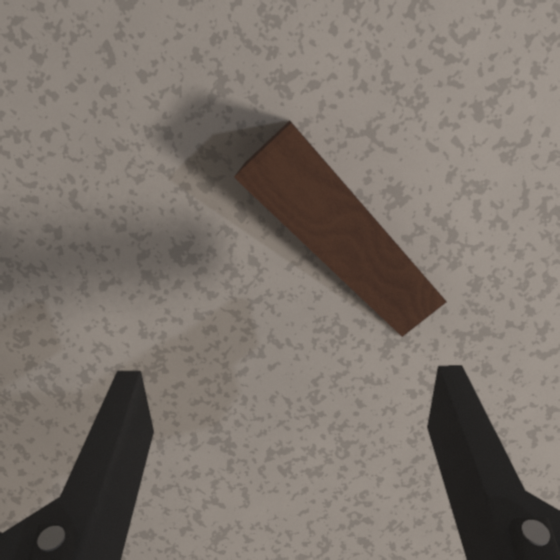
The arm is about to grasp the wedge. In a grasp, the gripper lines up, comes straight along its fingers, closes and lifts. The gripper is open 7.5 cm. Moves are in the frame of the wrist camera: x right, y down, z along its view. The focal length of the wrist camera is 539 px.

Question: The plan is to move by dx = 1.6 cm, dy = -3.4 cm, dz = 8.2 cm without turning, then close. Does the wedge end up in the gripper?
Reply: No

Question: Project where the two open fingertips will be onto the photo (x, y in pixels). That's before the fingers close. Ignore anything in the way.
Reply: (233, 276) and (414, 273)

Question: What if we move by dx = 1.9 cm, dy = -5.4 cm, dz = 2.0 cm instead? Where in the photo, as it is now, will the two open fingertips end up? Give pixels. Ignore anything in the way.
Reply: (226, 207) and (475, 202)

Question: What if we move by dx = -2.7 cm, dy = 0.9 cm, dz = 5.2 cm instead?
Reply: (108, 394) and (316, 390)
